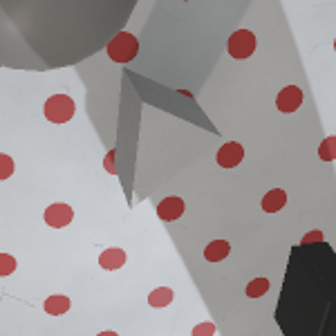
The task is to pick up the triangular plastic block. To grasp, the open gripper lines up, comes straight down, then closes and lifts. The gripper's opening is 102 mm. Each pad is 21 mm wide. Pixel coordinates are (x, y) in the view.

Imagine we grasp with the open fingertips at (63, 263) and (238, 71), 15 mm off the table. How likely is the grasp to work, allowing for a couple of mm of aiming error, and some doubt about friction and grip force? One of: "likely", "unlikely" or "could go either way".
could go either way
